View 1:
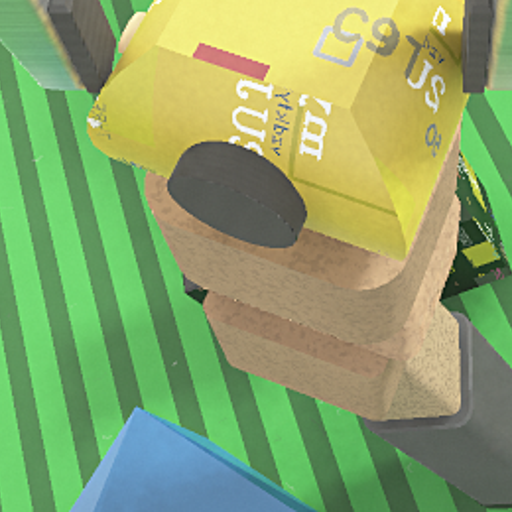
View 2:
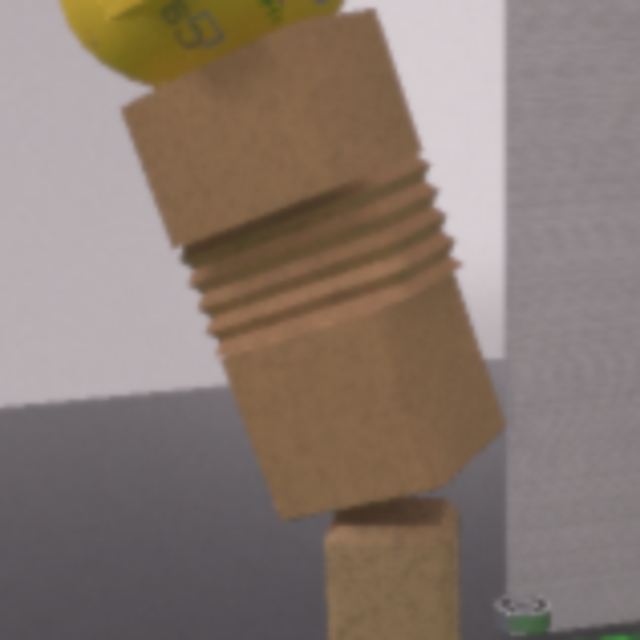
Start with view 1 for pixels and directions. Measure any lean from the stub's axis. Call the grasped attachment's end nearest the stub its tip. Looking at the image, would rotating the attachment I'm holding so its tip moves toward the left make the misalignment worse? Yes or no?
Yes

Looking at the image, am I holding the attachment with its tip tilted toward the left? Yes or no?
Yes

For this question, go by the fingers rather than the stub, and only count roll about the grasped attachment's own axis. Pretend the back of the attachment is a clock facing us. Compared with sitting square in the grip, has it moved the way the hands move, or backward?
It has moved the way the hands move, 20°.

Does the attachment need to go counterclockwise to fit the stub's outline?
Yes

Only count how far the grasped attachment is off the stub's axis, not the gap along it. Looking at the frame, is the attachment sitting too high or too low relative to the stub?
Too low

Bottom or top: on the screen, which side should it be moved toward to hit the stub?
top

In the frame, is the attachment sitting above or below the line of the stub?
Below
